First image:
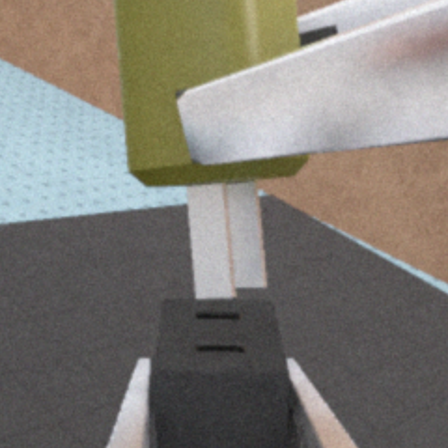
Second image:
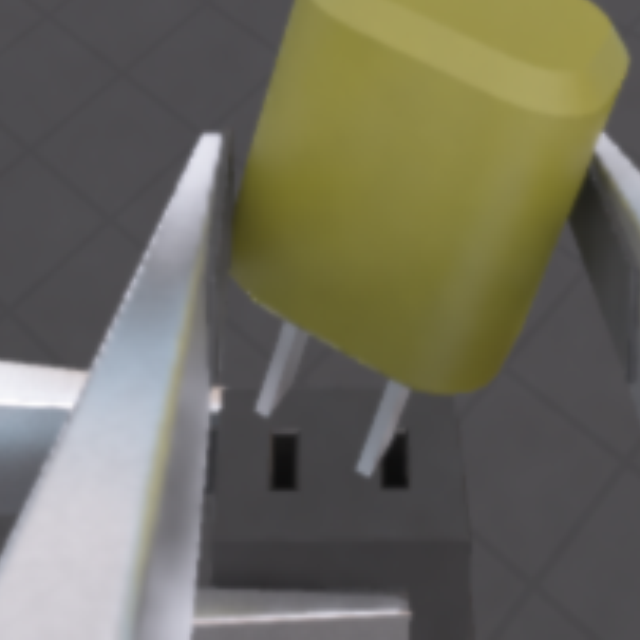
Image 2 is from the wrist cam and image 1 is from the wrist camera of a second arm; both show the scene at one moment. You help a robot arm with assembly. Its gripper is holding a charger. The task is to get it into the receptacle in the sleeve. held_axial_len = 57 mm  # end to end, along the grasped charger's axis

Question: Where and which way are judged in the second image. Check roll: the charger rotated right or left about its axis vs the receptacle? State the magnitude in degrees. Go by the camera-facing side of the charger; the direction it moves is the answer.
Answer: Left, 26°
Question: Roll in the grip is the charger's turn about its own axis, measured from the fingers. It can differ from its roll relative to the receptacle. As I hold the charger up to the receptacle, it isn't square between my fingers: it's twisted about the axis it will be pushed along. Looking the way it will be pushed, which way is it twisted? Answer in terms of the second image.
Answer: Clockwise
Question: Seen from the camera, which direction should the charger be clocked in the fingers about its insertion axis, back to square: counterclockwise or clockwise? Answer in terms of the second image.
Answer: counterclockwise
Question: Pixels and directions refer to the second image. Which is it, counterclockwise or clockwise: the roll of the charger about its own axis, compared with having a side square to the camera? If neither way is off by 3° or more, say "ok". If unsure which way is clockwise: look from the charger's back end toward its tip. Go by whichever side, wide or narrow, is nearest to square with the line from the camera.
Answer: Clockwise
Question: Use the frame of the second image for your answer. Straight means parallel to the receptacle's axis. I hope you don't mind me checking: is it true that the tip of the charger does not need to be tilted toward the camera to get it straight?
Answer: Yes
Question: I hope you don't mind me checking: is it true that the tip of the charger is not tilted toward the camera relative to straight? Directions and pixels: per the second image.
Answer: No
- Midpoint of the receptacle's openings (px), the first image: [219, 330]
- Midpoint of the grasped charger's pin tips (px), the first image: [232, 294]
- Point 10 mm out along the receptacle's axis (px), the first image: [220, 275]
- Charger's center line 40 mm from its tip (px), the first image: [211, 52]
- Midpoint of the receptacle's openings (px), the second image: [339, 458]
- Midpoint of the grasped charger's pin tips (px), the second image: [322, 428]
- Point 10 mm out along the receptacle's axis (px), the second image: [338, 397]
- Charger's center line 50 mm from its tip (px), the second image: [455, 50]
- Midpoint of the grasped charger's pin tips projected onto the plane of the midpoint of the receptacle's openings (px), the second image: [322, 473]
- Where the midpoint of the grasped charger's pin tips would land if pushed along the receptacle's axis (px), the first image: [231, 335]
